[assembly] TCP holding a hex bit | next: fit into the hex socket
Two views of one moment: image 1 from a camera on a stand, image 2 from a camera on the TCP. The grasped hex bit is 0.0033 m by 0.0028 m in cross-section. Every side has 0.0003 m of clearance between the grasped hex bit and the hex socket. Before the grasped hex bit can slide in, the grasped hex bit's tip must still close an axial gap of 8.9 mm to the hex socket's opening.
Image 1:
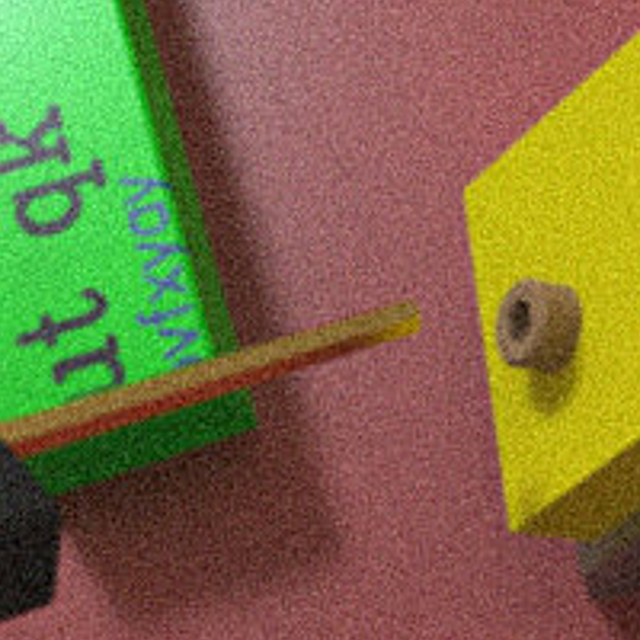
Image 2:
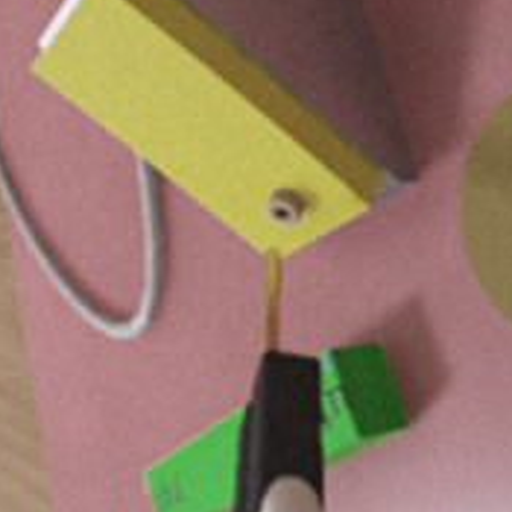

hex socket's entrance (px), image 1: (517, 322)
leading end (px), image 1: (412, 315)
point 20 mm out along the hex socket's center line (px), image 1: (303, 282)
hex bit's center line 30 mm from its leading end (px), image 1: (73, 420)
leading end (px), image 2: (272, 252)
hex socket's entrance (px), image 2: (281, 214)
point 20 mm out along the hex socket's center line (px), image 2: (242, 288)
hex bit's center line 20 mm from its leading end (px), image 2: (270, 323)
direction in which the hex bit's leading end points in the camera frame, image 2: [0.07, -0.72, 0.69]
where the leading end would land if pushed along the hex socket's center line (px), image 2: (289, 220)
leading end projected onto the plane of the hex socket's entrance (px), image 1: (504, 332)

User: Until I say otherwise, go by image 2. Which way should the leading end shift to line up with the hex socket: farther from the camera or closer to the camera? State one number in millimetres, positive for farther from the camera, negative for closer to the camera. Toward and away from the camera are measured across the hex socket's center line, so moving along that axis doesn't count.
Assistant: -0.8

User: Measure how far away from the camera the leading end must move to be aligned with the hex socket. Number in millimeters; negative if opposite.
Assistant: -0.8

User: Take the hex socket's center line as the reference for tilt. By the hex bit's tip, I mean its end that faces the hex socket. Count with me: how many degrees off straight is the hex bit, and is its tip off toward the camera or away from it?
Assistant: 18.3 degrees, away from the camera.

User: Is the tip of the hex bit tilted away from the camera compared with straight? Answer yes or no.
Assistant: yes

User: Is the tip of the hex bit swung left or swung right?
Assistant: It's swung left.

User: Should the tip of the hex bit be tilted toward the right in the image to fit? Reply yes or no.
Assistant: yes

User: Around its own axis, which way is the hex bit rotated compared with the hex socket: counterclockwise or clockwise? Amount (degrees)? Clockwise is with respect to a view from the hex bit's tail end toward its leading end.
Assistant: counterclockwise, 3.9°

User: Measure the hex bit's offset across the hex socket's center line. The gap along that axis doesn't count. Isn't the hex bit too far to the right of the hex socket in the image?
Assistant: Yes

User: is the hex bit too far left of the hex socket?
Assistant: no
